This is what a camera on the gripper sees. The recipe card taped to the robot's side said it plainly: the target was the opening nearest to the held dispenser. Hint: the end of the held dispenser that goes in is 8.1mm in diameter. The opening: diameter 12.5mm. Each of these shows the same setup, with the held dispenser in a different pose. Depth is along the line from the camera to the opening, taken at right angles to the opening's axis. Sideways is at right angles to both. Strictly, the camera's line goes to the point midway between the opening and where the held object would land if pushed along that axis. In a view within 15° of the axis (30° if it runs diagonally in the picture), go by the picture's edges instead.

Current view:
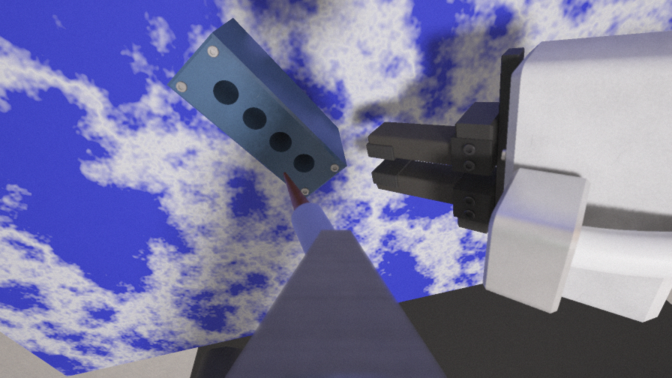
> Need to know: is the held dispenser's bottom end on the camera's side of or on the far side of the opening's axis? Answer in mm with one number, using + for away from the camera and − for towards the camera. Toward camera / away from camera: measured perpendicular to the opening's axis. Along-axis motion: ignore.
2
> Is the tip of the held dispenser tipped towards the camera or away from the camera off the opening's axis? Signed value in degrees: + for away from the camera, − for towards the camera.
9.9
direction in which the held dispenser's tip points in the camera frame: [-0.33, -0.42, 0.84]

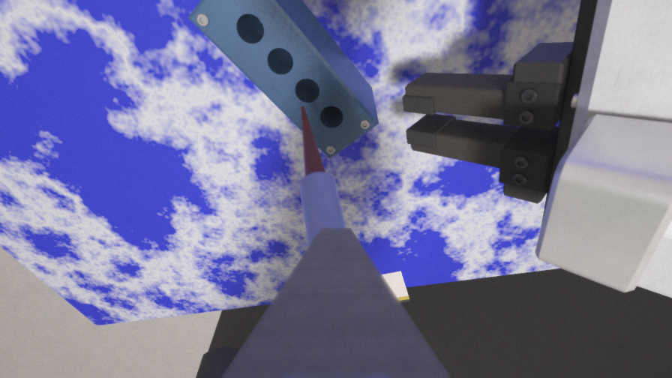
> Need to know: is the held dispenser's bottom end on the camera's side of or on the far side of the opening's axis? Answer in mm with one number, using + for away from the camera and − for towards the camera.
-3
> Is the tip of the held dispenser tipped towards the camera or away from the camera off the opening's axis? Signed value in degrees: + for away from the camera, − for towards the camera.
-10.9
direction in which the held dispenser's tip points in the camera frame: [-0.18, -0.77, 0.61]

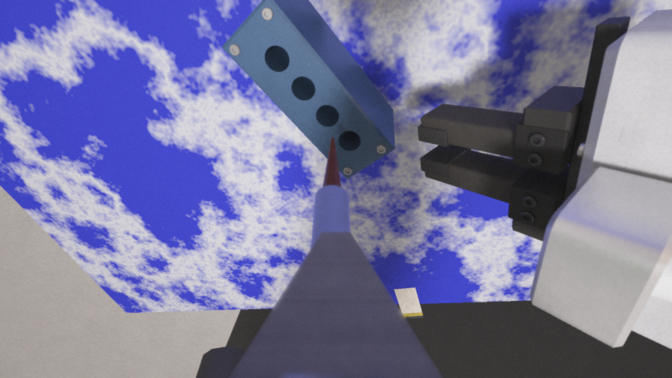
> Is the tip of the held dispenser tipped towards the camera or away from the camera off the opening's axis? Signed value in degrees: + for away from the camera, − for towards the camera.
-0.4
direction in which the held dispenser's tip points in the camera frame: [0.00, -0.63, 0.78]

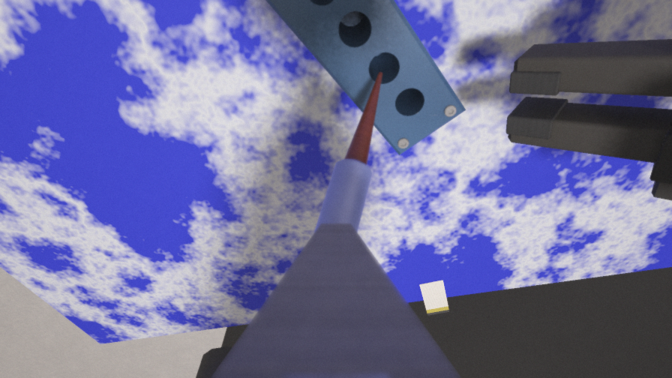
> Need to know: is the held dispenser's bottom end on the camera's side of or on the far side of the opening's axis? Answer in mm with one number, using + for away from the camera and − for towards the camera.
-1
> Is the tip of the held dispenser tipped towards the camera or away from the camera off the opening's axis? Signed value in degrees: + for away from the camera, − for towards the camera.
-20.1
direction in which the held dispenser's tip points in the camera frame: [0.26, -0.88, 0.40]
